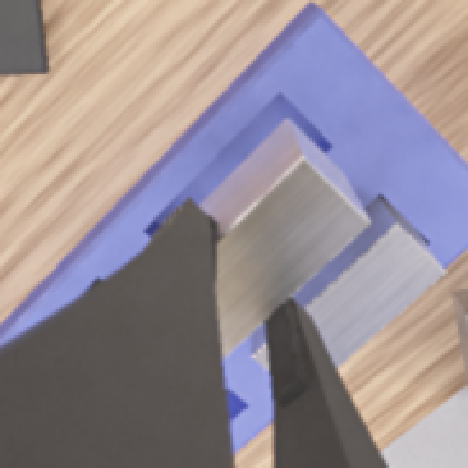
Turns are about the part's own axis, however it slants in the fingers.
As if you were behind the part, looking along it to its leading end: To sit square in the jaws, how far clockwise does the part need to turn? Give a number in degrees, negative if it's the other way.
2
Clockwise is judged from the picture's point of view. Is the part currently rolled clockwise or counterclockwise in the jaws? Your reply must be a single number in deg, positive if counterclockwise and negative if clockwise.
2
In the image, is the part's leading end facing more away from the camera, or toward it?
Away
